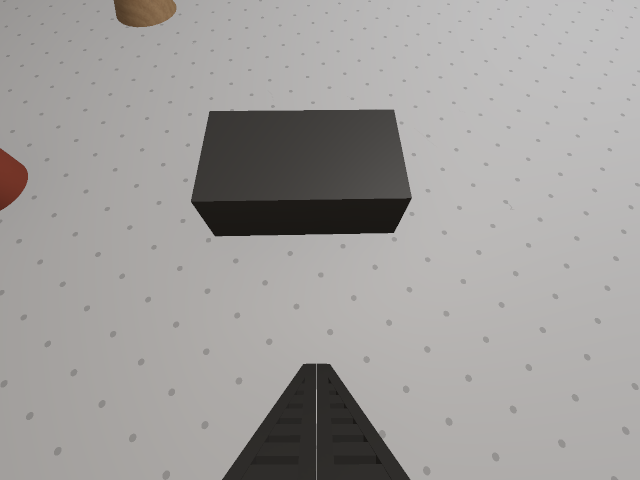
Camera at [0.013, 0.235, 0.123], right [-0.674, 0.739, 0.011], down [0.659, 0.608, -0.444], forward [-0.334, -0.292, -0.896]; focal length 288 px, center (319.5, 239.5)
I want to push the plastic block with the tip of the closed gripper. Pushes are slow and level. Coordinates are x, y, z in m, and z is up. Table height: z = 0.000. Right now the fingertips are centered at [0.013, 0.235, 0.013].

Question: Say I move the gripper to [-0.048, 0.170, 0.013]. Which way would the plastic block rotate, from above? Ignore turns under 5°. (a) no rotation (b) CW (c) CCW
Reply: a

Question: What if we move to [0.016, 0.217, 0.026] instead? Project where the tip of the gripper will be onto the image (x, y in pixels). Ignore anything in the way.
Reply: [269, 349]

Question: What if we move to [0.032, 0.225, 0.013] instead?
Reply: [255, 407]

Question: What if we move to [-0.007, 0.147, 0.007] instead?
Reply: [209, 207]
